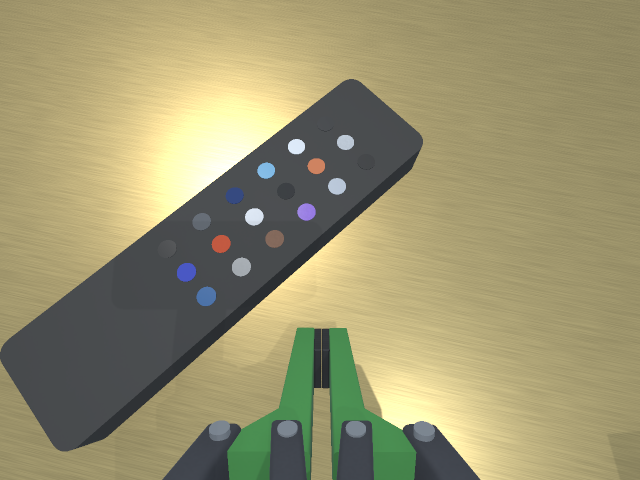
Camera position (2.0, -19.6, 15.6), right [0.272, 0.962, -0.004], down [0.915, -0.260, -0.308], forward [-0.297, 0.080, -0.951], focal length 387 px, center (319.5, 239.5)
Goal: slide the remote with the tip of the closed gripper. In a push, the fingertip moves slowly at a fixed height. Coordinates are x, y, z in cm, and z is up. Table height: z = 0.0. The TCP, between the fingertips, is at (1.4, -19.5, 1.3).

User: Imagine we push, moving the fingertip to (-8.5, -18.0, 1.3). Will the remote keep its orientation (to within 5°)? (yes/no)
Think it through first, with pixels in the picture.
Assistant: The push goes from (321, 346) to (293, 110).
In the picture, it goes mostly up.
The center of mass is at (234, 244).
The push's line passes right of the center of mass.
Pushing up, right of the center of mass, turns it counterclockwise.
Answer: no
